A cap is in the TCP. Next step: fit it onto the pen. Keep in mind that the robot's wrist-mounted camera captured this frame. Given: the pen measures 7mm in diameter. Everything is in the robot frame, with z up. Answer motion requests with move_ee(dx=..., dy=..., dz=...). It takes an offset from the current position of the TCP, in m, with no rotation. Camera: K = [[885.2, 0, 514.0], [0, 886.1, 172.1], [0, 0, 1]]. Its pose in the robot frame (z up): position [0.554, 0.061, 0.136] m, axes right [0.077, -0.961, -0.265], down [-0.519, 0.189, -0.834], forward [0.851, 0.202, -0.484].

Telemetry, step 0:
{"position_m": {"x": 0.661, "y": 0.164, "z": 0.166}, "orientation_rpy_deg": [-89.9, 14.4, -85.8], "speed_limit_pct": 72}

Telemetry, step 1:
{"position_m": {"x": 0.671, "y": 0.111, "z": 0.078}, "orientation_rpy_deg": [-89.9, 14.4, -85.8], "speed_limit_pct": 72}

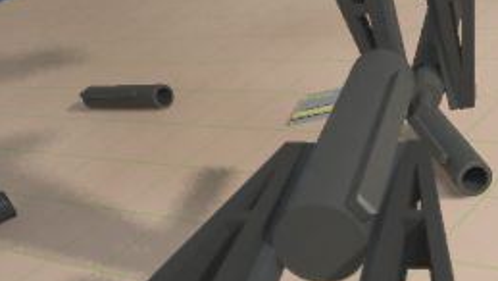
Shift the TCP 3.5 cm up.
move_ee(dx=0.000, dy=0.000, dz=0.035)
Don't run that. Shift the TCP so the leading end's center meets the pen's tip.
move_ee(dx=0.004, dy=-0.004, dz=-0.009)
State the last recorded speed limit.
72%
